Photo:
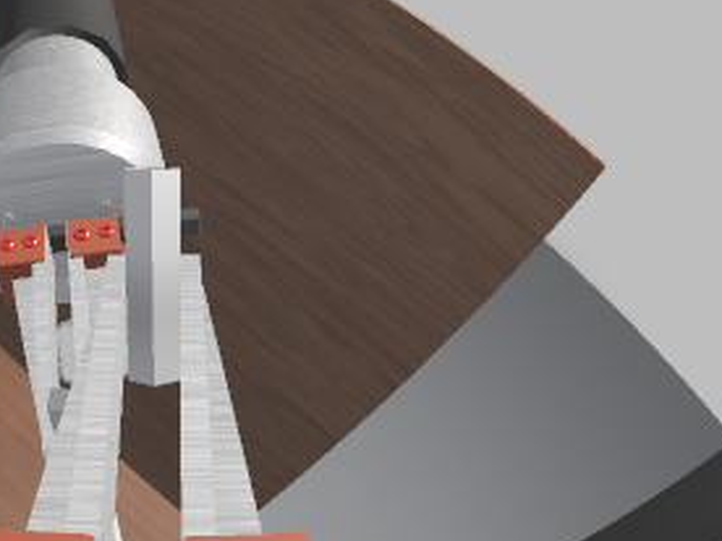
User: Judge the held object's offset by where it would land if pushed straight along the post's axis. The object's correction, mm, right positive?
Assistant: -22.5 mm

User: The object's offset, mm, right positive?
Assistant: 22.5 mm

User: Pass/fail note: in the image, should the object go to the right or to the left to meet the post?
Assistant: To the left

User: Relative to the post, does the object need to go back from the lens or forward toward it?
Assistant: Back from the lens, 5.2 mm.

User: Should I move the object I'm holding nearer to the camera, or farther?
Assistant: I should move it farther.

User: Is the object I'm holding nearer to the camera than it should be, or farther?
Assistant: It's nearer than it should be.

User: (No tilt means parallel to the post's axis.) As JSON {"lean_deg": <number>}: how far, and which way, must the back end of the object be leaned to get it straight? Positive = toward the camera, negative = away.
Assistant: {"lean_deg": 29}

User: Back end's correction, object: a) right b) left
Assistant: b

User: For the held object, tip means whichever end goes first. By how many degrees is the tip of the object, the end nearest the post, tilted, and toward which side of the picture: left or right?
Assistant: 6° to the left

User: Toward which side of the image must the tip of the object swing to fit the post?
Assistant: Right
